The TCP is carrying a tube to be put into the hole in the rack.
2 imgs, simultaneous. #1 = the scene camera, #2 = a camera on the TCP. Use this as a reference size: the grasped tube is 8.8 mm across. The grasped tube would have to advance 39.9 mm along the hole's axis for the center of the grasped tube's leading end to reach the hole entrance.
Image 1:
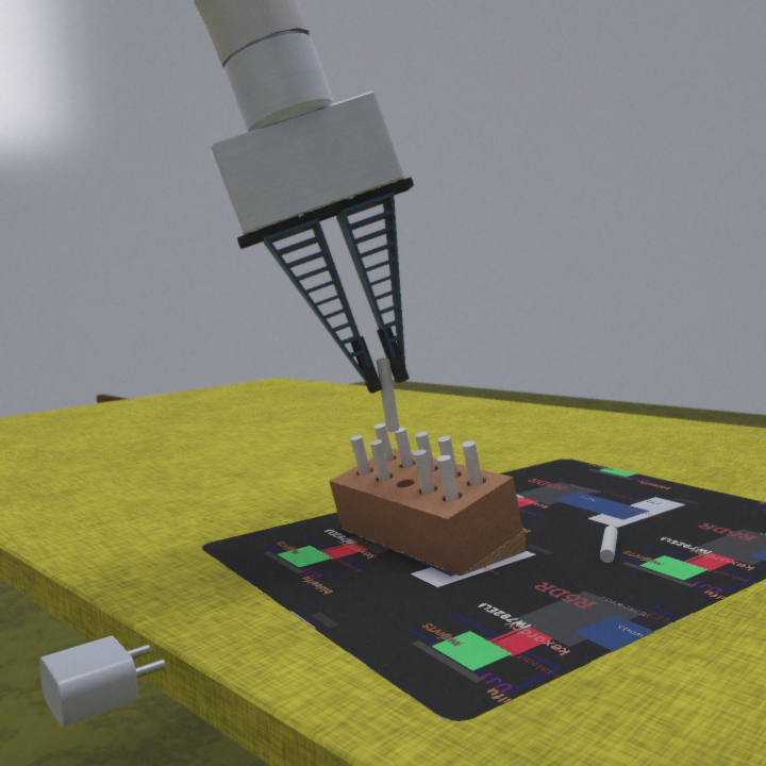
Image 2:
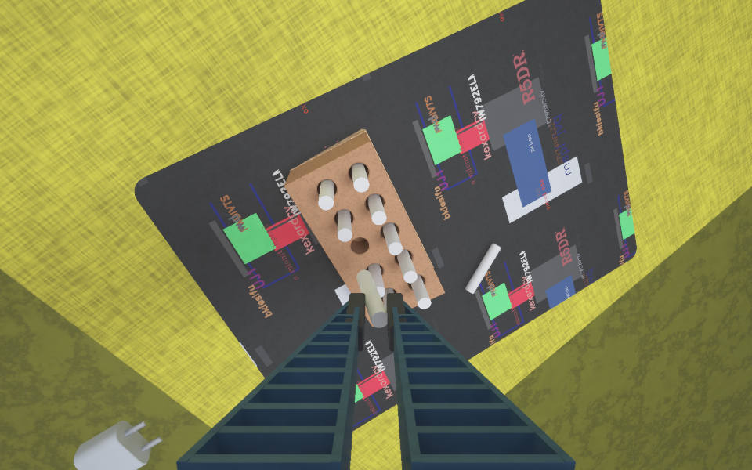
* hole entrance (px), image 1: [405, 482]
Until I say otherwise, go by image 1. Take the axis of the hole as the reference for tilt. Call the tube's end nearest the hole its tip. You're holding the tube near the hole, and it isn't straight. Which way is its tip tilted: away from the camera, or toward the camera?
toward
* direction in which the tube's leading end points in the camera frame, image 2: [-0.19, -0.33, 0.93]
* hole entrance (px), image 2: [359, 246]
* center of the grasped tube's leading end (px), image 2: [363, 276]
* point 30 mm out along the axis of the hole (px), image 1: [396, 443]
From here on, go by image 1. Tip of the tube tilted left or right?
Left
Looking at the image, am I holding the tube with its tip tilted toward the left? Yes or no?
Yes
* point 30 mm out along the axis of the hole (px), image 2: [362, 267]
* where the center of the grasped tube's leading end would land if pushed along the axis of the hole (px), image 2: [359, 247]
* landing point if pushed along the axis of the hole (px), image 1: [405, 483]
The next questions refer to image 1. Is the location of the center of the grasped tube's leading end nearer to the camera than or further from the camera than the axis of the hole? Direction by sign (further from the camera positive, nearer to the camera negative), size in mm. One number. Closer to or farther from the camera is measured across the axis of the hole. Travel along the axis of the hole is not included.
-0.8
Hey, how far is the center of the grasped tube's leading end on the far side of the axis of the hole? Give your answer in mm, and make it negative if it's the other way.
-0.8
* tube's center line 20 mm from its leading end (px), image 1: [388, 401]
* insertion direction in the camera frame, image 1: [0.22, 0.93, 0.28]
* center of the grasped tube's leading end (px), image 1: [393, 430]
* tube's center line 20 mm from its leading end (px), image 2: [369, 291]
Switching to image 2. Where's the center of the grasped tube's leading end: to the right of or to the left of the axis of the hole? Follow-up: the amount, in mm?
0.1 mm left
